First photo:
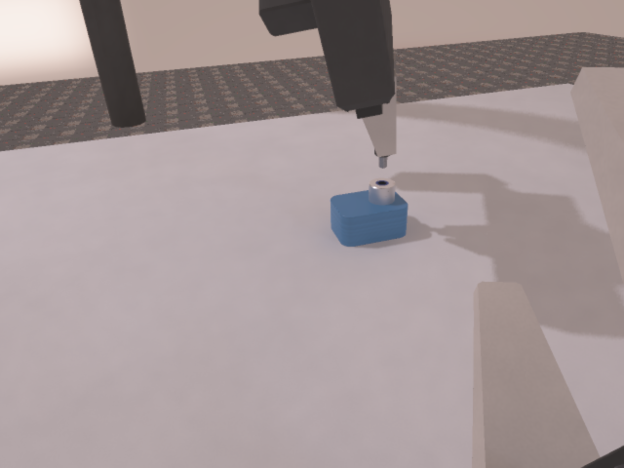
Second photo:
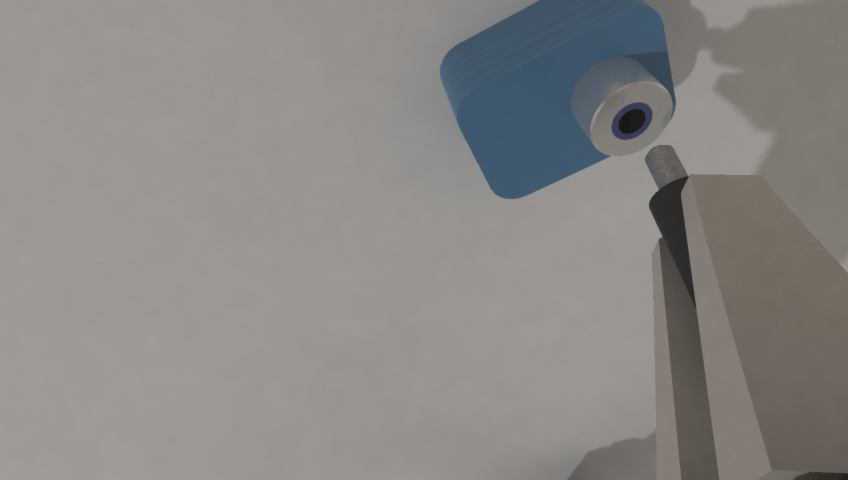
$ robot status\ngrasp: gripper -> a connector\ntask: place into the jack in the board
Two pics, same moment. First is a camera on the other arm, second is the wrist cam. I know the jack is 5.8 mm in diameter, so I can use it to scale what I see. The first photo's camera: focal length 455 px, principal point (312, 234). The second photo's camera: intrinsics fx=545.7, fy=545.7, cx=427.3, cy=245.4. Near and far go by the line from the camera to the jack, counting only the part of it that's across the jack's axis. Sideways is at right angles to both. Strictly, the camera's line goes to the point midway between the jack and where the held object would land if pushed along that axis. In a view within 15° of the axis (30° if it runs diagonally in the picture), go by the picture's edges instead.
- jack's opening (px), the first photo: (382, 183)
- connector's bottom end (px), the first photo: (382, 166)
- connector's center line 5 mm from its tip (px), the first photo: (382, 160)
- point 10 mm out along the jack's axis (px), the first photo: (382, 169)
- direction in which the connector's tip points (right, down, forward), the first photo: [0.09, 0.72, 0.69]
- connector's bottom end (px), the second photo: (657, 151)
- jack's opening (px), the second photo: (631, 121)
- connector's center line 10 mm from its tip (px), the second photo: (677, 191)
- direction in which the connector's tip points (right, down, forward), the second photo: [-0.14, -0.82, 0.55]
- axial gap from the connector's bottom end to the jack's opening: 11.6 mm
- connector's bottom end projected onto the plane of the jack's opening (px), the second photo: (631, 121)
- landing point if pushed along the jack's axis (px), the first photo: (382, 183)

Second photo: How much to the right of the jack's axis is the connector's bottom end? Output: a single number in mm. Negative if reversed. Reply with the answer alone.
0.0

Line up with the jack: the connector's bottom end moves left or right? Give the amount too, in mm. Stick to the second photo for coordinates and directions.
0.0 mm

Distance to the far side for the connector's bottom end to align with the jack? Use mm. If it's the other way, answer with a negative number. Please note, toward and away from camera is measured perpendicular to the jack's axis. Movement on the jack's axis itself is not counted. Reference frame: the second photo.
0.0

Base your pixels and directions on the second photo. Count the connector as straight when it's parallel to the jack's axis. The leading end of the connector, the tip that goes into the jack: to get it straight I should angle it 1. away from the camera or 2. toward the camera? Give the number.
1

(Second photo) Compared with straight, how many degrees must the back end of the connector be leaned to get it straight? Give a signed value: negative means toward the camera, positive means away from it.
-9°

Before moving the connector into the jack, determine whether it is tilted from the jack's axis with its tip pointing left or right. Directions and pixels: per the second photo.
right

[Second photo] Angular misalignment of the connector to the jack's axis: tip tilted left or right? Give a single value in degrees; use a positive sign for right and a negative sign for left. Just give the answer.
+10
